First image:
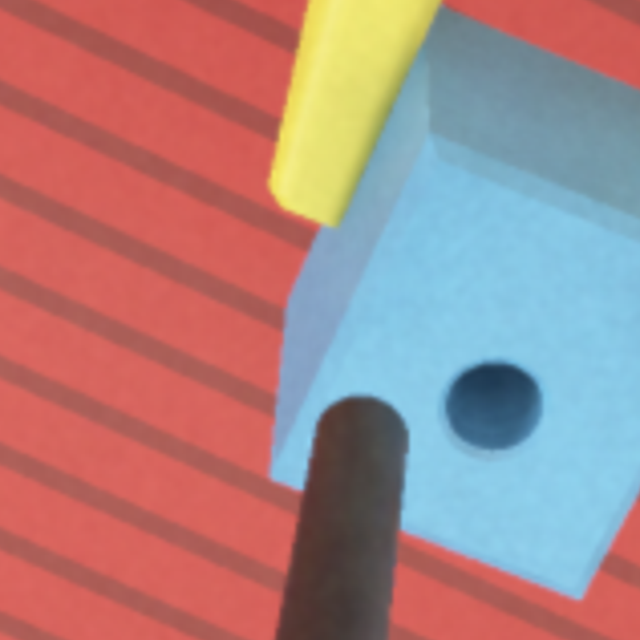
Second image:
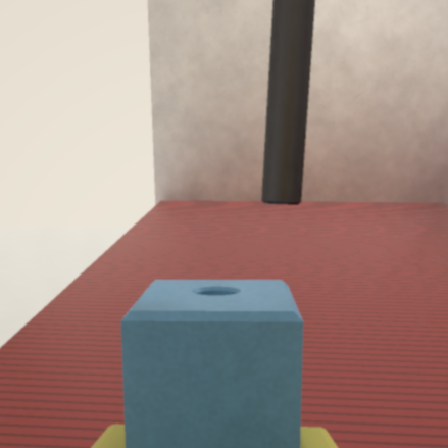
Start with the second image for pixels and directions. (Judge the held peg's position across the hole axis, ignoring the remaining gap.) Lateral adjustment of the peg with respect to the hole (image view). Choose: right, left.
Left
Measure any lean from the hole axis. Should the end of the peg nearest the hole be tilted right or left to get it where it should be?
right
